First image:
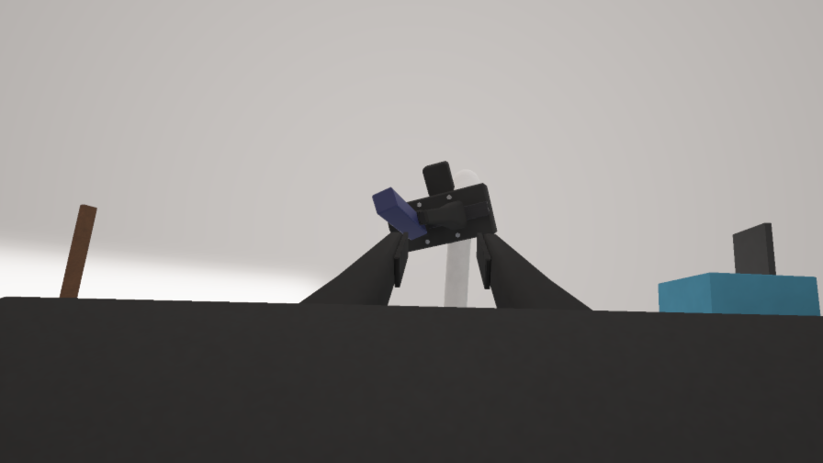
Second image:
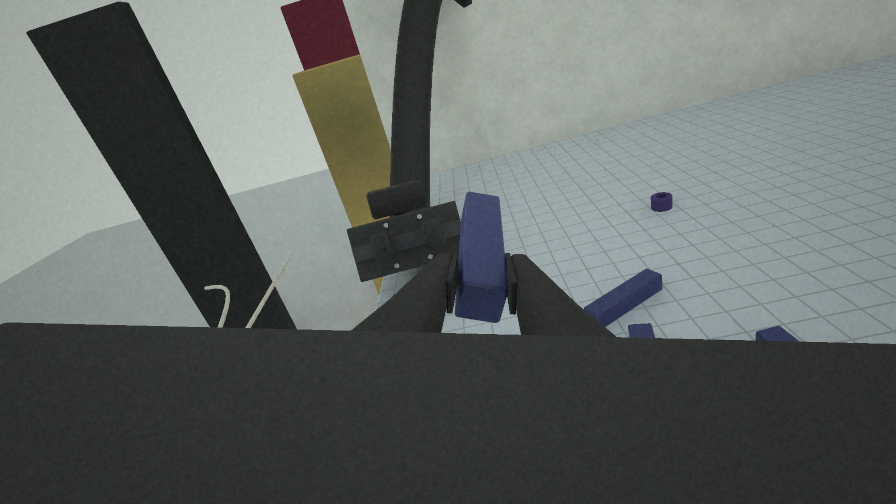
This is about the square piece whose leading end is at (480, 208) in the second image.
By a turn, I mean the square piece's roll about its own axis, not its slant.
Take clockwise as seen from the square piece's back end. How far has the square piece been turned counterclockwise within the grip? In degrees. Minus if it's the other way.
-11

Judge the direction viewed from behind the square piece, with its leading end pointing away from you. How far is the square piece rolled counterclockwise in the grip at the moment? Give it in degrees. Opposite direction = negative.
-11

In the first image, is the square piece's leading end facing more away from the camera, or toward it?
Toward
